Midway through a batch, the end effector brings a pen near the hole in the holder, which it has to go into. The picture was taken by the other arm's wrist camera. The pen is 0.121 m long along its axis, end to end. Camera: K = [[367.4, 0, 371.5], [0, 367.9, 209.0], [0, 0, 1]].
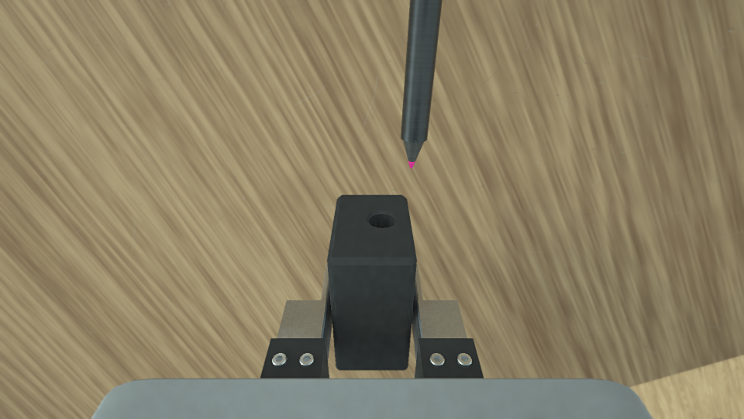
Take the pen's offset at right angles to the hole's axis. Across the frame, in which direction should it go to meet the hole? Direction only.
left
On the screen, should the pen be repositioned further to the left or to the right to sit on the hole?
It should be repositioned further to the left.
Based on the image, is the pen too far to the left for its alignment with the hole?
No
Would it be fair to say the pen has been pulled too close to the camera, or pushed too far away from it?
pushed
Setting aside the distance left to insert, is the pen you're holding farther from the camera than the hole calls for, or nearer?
Farther
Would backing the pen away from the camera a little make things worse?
Yes
